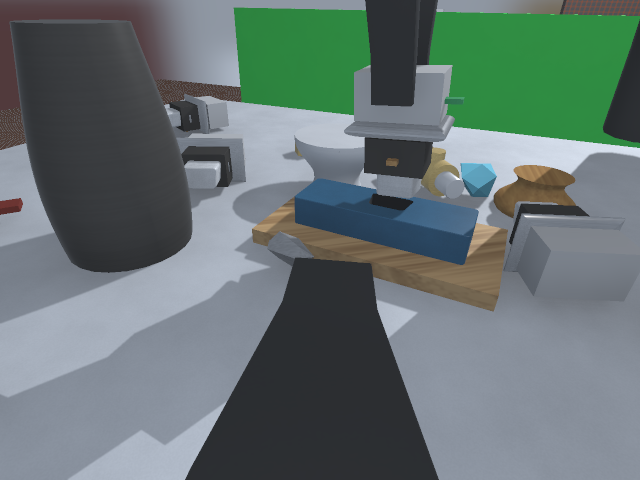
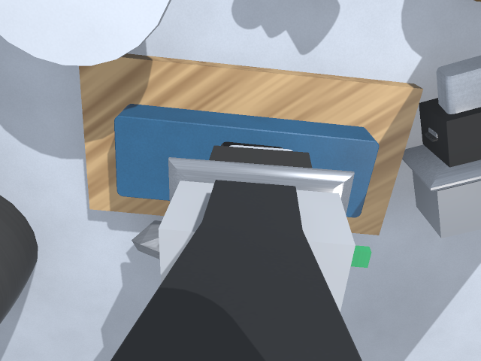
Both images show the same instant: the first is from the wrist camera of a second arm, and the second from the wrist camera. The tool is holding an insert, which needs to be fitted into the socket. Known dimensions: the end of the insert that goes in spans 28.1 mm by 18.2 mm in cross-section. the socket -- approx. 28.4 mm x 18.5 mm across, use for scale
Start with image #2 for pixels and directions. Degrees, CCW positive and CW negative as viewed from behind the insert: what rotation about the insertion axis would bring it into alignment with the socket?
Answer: -2.7°
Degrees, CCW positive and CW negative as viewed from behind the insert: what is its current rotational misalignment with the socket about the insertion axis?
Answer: 2.7°
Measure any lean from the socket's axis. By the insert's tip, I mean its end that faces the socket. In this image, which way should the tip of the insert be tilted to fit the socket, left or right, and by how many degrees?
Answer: Left, 3.6 degrees
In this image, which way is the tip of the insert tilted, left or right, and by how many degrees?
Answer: Right, 3.6 degrees
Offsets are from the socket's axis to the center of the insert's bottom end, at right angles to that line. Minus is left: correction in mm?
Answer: -3.6 mm
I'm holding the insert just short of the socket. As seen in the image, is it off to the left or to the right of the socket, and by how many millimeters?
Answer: To the right, 3.6 mm
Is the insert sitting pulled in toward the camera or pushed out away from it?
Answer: Pulled in toward the camera, 1.9 mm.
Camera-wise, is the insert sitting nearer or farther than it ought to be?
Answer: nearer
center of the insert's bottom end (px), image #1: (396, 191)
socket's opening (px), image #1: (389, 201)
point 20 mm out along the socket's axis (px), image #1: (393, 173)
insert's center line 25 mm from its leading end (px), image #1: (398, 154)
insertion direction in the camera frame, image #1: [-0.02, 0.86, 0.52]
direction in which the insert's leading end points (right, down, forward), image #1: [0.05, 0.86, 0.51]
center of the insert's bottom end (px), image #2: (259, 165)
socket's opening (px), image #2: (251, 163)
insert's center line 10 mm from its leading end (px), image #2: (258, 175)
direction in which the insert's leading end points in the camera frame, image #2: [0.07, -0.45, 0.89]
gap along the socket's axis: 7.3 mm
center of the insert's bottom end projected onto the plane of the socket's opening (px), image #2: (258, 159)
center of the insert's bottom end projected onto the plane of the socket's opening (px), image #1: (395, 201)
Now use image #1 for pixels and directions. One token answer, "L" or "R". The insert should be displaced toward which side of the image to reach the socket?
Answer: L
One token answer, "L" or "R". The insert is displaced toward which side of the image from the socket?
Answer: R
